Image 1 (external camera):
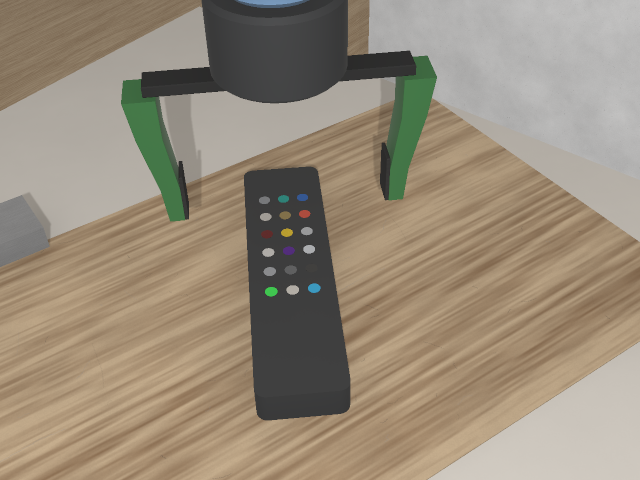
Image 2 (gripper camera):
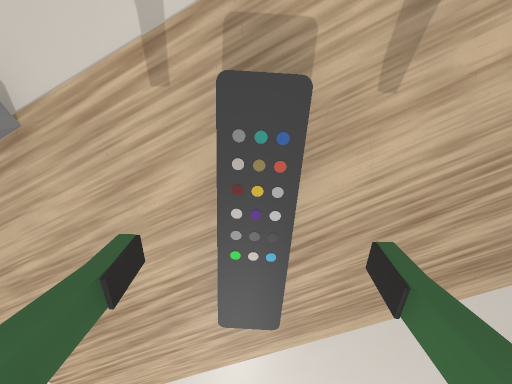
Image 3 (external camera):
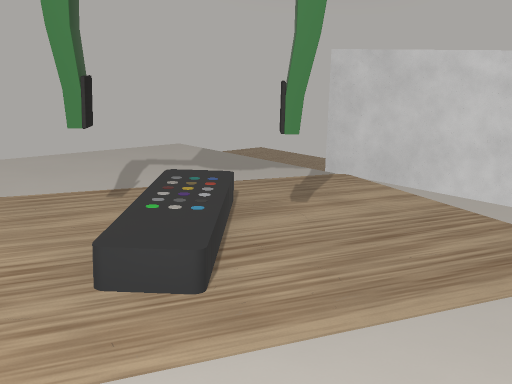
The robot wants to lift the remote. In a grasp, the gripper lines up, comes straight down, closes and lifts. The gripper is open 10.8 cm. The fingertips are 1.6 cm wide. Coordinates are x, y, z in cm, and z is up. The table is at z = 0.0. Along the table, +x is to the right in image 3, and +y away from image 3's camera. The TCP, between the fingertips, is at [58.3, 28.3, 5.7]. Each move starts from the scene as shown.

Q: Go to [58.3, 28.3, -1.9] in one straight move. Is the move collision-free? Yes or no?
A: No

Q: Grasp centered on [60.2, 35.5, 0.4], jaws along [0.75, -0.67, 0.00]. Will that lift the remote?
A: No

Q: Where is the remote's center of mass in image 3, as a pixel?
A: [180, 215]

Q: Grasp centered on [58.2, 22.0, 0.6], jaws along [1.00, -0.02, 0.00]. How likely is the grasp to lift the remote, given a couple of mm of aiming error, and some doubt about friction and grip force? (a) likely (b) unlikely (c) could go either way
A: a

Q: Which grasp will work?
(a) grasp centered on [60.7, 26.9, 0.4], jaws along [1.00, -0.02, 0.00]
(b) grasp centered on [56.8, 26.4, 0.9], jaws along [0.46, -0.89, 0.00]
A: (a)

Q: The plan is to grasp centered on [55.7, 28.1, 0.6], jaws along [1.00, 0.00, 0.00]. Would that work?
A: Yes

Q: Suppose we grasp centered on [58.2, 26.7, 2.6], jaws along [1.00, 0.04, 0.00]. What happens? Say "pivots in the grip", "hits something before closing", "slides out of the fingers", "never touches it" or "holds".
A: never touches it

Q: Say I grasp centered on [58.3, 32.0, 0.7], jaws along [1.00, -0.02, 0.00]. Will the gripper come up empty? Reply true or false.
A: false

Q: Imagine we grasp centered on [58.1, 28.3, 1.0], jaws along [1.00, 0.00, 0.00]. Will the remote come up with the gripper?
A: Yes.

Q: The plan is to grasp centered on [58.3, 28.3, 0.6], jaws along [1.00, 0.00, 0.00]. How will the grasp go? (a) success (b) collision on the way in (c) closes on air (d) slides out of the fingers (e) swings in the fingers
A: a
